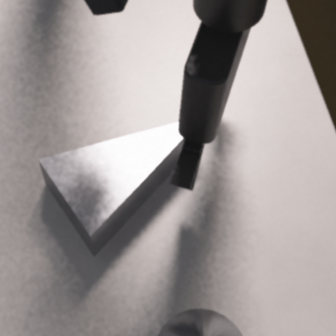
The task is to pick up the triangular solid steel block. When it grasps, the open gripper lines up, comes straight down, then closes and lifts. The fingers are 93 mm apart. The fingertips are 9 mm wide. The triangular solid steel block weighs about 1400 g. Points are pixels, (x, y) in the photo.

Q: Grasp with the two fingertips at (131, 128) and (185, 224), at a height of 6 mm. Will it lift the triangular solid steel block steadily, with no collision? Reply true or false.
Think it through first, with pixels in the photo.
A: Way in: clear.
The fingers overlap it by 34 mm from their tips.
Width at the pads: 29 mm
Once gripped, the pads press on it about 15° from head-on.
Weight: about 1400 g
Center of mass: (113, 181), 35 mm horizontally from the middle of where it's gripped
That's more twist than the pads can resist.
Answer: false
